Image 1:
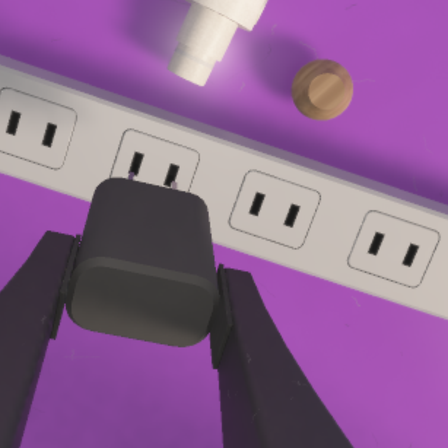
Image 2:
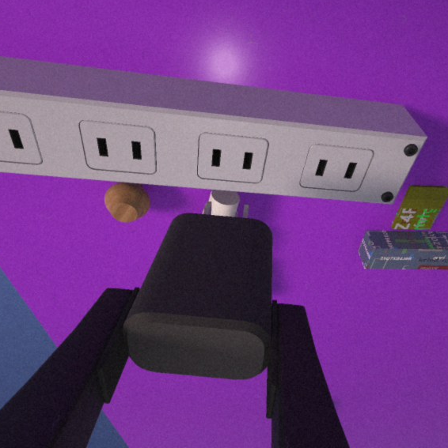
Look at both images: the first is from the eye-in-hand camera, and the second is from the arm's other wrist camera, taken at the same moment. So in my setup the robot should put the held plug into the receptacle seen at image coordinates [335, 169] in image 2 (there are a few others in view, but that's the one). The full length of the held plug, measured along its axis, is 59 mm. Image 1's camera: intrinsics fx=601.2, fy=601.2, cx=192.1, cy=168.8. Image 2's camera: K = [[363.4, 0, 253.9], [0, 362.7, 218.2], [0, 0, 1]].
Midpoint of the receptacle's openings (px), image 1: (31,129)
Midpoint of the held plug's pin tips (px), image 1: (150,186)
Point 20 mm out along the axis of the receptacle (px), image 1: (12,137)
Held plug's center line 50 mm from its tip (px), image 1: (144,282)
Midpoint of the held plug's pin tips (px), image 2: (227,210)
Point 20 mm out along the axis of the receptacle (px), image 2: (347,199)
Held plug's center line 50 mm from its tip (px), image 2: (203,319)
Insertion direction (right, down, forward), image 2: [-0.05, -0.68, 0.73]
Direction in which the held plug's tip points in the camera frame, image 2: [0.05, -0.52, 0.85]
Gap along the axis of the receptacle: 29.7 mm
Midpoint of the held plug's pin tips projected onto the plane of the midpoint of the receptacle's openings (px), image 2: (228,162)
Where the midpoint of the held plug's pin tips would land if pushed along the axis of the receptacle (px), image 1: (159,167)
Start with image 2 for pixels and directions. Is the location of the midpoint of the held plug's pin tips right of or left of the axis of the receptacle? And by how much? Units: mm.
Left, 42.8 mm
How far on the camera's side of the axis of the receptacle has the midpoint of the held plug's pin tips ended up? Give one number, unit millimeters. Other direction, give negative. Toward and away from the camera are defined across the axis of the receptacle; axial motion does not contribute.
14.1
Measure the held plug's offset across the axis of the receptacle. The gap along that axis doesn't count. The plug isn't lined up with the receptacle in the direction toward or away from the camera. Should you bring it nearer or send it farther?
Farther
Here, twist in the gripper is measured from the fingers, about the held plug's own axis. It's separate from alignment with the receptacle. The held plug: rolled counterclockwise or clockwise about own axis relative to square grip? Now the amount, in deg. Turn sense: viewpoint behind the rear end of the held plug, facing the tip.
0 degrees
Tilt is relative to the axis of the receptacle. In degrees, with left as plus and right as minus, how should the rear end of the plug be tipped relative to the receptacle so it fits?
-3°
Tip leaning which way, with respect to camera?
Away from the camera.
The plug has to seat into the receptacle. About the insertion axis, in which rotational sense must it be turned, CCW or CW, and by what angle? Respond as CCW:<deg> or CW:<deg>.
CW:4
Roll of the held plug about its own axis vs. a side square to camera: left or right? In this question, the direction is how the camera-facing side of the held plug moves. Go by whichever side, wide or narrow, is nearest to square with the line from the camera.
Left
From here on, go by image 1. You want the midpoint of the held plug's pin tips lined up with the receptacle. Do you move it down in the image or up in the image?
Up
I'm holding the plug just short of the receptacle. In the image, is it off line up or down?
down
